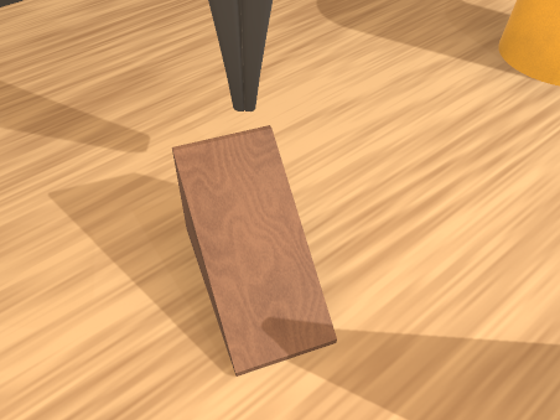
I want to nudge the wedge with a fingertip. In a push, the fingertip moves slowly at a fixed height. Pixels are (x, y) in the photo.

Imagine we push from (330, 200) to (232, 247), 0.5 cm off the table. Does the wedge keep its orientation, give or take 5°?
No
